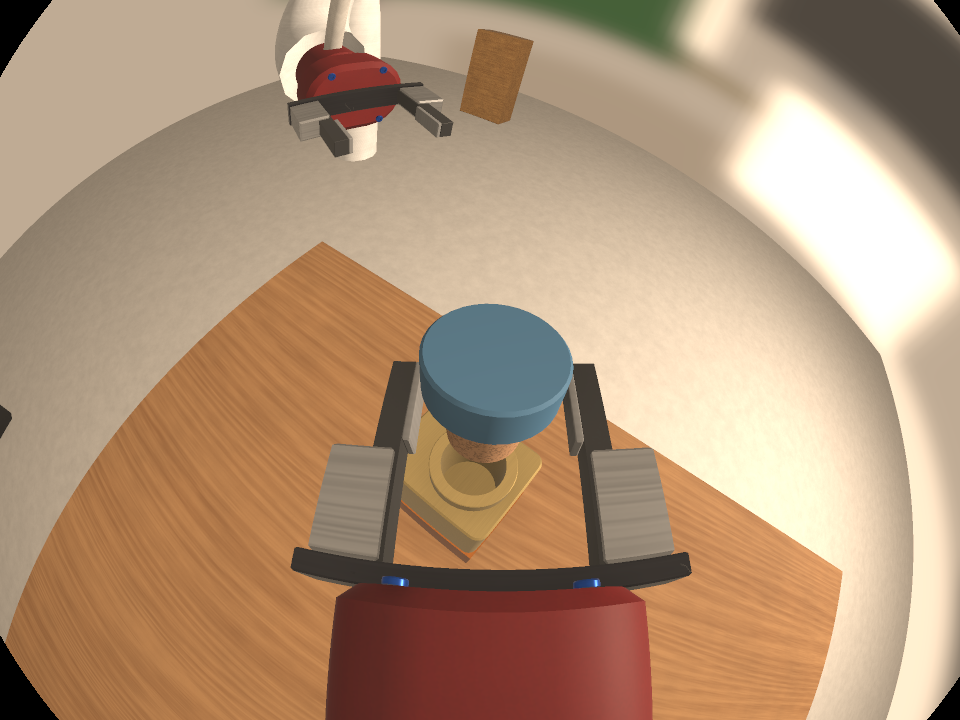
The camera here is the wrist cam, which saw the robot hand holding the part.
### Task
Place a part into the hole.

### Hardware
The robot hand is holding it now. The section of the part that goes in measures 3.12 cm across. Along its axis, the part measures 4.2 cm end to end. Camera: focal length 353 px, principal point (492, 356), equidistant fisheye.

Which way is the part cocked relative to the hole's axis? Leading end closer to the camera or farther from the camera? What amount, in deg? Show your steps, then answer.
If it were straight, the part would be seen about 26° from end-on
It's seen about 32° from end-on
Its tail end leans 32 - 26 = 6° farther from the camera, so its leading end points closer to the camera
Final answer: Closer, 6 degrees
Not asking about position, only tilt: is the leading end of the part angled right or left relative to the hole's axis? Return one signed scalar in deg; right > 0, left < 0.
2
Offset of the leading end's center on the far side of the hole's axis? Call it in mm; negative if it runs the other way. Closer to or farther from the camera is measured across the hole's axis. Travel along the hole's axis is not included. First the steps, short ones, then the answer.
Leading end at (483, 430), hole at (473, 463)
Gap along the axis ≈ 43.9 mm
Pushed straight in, it lands at (473, 468)
Its miss has a component of 4.5 px closer to the camera
Scale that way ≈ 1.94 px/mm
Offset = 4.5 / 1.94 = 2.3 mm
Final answer: -2.3
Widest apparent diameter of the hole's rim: 66 px
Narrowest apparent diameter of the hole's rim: 61 px
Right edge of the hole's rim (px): (506, 471)
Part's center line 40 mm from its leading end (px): (497, 354)
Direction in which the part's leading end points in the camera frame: [-0.12, 0.69, 0.71]
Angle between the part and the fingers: 91 degrees
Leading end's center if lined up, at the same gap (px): (483, 424)
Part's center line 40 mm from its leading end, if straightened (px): (499, 367)
